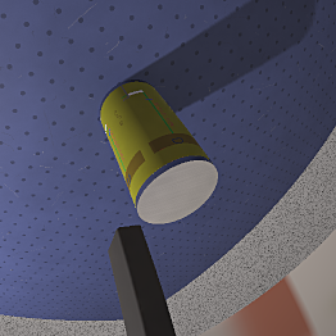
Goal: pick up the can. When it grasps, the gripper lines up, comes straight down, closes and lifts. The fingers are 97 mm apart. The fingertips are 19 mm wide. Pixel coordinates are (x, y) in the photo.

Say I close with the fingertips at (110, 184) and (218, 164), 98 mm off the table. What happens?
It's held firmly, and lifts cleanly.
